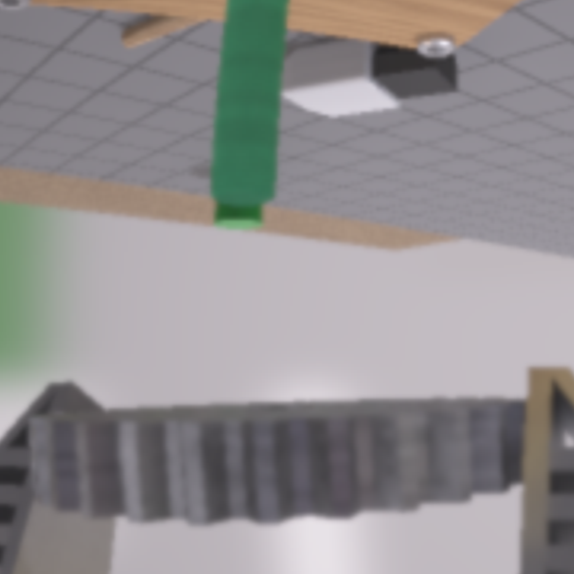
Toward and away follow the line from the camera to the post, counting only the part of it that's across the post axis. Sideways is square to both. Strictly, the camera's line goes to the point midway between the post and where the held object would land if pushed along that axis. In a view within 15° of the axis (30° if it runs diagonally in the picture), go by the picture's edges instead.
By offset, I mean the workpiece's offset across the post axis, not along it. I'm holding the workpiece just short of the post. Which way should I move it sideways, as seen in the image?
Left.
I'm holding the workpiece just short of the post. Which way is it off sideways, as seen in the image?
Right.
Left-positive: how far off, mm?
-4 mm
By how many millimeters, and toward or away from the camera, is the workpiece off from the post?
3 mm away from the camera.
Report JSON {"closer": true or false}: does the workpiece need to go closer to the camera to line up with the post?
{"closer": true}
